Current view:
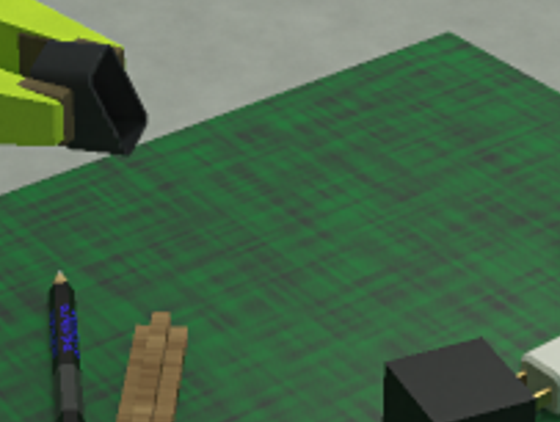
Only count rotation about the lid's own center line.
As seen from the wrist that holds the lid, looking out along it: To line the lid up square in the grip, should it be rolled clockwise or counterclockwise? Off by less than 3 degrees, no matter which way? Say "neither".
counterclockwise
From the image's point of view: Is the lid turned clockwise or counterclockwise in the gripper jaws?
counterclockwise
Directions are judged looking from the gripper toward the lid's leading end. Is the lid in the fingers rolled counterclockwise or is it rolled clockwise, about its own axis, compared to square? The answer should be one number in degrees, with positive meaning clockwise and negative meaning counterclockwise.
23
